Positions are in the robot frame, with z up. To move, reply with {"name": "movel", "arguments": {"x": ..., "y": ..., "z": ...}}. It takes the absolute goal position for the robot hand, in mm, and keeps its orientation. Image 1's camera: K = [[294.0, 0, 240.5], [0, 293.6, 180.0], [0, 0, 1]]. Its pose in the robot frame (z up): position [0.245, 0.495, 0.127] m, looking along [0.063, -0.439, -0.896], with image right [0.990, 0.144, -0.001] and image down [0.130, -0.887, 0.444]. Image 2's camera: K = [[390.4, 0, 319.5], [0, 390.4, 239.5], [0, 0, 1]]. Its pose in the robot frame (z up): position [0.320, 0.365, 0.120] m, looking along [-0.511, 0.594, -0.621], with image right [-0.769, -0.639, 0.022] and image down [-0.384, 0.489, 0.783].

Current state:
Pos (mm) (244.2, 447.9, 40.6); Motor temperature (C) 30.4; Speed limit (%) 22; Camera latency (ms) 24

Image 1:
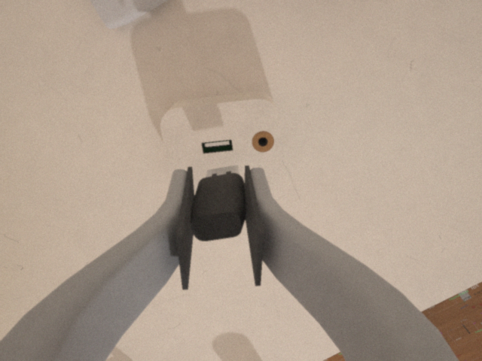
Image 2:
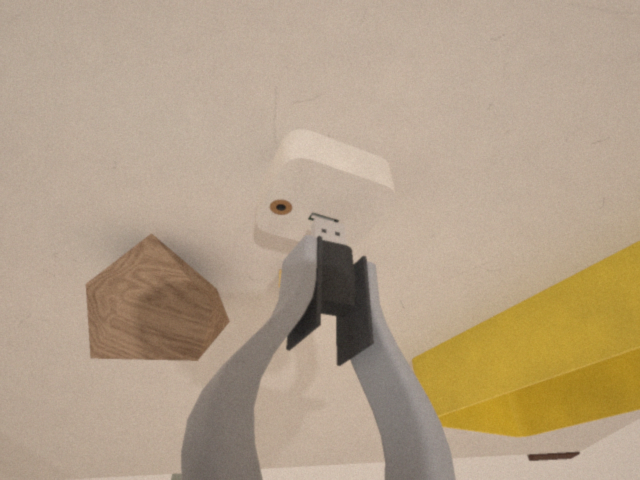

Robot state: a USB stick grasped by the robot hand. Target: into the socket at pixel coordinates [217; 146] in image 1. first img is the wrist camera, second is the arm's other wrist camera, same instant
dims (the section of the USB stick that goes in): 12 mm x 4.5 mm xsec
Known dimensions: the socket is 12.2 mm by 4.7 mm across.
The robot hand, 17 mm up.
{"name": "movel", "arguments": {"x": 244.2, "y": 447.9, "z": 57.6}}
